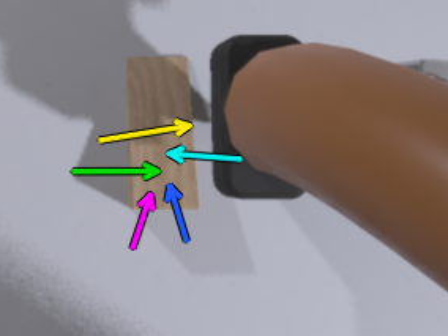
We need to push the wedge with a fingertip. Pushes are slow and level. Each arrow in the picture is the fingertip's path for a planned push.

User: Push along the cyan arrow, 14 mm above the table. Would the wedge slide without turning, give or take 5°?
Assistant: Yes.
